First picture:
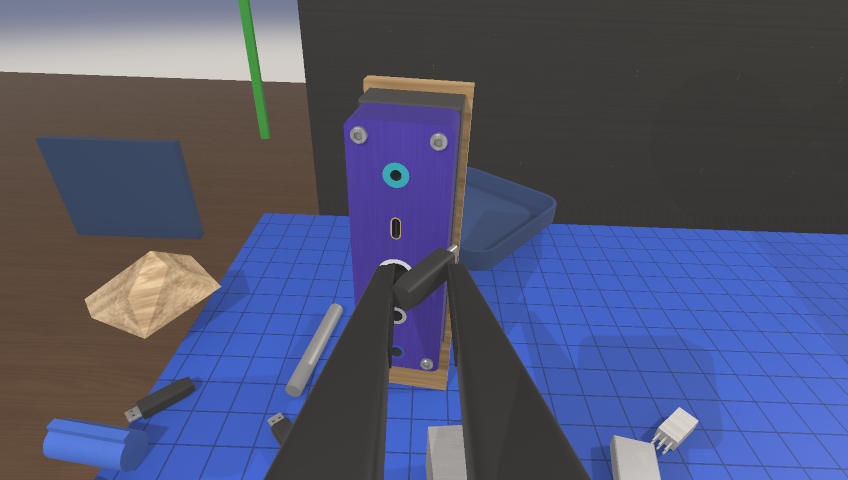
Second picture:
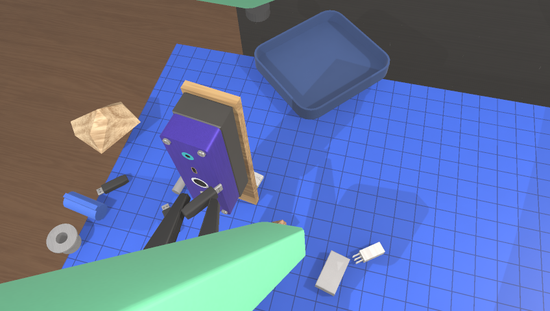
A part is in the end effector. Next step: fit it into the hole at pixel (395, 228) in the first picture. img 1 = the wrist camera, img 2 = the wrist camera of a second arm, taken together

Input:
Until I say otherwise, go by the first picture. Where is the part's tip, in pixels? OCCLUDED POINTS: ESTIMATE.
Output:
(454, 253)
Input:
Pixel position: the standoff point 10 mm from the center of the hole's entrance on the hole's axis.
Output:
(390, 242)
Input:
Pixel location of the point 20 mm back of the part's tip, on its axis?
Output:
(427, 276)
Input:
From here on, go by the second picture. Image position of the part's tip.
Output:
(221, 186)
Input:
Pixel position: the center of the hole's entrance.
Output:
(194, 170)
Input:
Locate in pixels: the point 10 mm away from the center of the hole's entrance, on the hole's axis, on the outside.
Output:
(188, 181)
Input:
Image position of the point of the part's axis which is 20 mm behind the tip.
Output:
(201, 201)
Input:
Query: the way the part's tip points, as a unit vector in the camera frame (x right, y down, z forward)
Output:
[0.73, -0.58, 0.35]
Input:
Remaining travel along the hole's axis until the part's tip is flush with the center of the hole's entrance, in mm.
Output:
2.0 mm
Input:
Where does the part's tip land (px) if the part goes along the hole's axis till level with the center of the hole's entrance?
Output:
(222, 184)
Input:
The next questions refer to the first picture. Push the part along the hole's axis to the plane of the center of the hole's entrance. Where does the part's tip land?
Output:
(455, 250)
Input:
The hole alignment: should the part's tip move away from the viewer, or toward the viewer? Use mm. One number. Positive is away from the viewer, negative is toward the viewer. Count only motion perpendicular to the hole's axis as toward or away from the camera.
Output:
-2.8
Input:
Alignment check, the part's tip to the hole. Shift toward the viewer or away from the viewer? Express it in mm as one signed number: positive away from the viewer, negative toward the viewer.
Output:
-2.8
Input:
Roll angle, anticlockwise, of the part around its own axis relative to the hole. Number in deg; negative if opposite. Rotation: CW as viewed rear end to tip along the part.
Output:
3
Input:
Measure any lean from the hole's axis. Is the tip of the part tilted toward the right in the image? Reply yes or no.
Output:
yes
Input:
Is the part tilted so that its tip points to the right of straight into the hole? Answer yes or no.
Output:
yes
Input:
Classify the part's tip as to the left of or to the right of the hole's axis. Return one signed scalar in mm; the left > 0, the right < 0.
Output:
-24.7
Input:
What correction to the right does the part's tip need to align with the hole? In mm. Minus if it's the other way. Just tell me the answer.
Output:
-24.7
